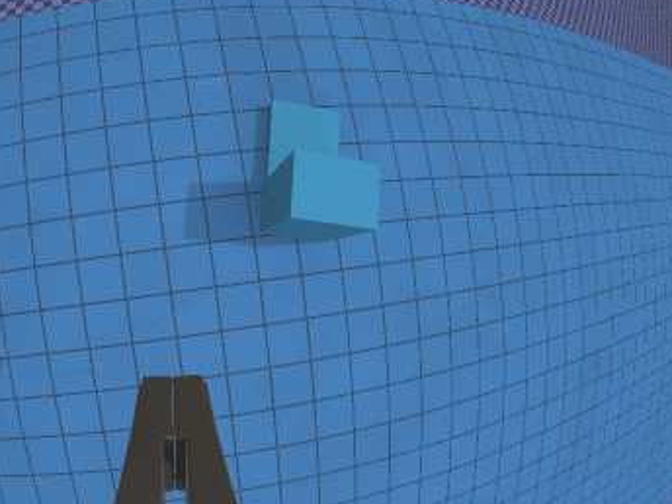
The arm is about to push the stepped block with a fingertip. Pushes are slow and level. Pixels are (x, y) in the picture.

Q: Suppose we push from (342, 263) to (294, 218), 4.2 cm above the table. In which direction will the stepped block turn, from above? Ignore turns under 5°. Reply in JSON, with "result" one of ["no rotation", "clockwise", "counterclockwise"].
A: {"result": "clockwise"}
